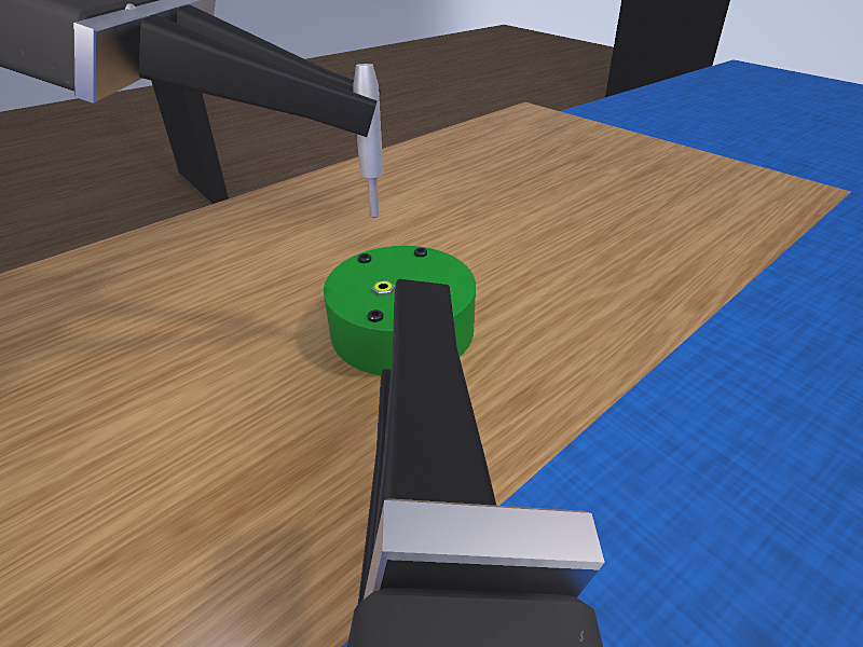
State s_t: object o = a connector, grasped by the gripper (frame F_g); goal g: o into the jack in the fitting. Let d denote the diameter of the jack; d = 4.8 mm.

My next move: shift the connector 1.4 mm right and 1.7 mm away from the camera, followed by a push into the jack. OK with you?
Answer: No. Swing the connector's back end 6° towards the camera, pivoting on its bottom. Then make that move, and guide it straight in.
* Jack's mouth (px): (383, 286)
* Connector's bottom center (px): (374, 216)
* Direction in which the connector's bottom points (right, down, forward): [0.01, 0.85, 0.52]
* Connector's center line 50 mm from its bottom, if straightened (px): (364, 93)
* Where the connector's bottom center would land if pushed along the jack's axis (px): (380, 288)
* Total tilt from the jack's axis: 6°
